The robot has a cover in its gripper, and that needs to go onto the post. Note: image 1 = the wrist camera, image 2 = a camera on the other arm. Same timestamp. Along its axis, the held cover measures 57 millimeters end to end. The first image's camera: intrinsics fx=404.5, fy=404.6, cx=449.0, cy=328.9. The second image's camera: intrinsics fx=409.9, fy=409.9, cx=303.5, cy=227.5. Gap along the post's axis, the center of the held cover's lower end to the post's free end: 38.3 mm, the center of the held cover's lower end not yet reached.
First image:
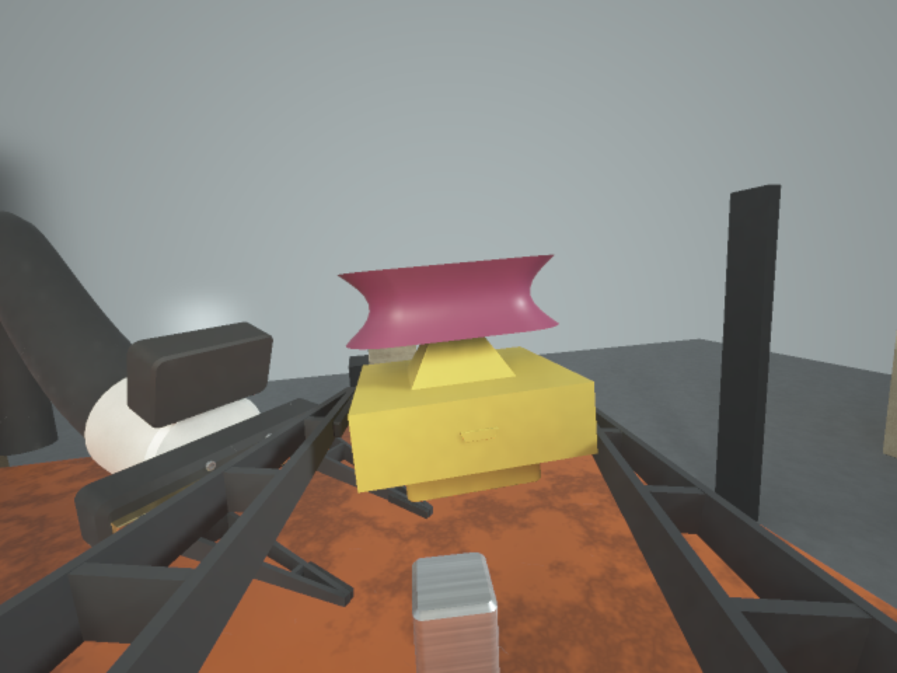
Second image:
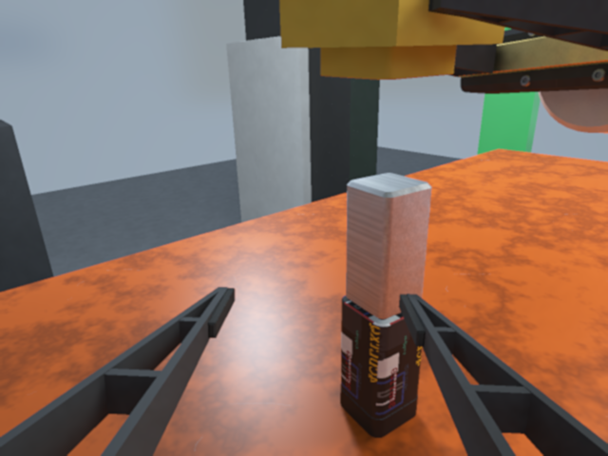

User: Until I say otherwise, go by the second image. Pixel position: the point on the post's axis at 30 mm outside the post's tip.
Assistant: x=392, y=99
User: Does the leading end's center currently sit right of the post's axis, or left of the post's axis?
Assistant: left
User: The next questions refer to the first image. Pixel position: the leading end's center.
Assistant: x=464, y=461
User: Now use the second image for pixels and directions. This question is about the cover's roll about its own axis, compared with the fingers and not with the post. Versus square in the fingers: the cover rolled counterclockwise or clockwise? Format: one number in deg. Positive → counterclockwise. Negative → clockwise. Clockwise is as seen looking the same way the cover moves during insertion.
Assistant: 11
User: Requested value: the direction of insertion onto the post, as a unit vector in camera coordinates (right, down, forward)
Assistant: [0.03, 0.93, 0.36]
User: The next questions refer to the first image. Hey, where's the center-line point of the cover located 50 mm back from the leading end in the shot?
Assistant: x=448, y=290
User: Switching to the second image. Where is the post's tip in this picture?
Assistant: x=388, y=181
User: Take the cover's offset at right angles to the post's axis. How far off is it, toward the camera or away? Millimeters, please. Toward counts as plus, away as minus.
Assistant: -4.8 mm
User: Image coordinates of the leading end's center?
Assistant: x=385, y=75
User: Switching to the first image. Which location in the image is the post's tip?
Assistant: x=451, y=578
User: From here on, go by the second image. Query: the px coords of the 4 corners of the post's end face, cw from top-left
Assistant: x=349, y=180, x=389, y=172, x=429, y=182, x=388, y=192
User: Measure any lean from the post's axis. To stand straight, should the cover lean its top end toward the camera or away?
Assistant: away
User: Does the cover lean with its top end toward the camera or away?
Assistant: toward
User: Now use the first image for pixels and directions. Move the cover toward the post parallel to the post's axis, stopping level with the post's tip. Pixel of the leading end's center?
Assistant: x=470, y=579
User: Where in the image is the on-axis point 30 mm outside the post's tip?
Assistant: x=446, y=487
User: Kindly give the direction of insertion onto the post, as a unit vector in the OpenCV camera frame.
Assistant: [0.05, 0.99, 0.15]
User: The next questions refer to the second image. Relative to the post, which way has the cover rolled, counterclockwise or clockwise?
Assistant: counterclockwise
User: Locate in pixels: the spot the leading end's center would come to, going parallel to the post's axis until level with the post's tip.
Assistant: x=381, y=178
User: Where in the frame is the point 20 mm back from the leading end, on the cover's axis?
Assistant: x=388, y=12
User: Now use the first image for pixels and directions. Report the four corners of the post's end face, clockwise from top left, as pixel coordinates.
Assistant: x=416, y=558, x=479, y=551, x=492, y=602, x=417, y=611
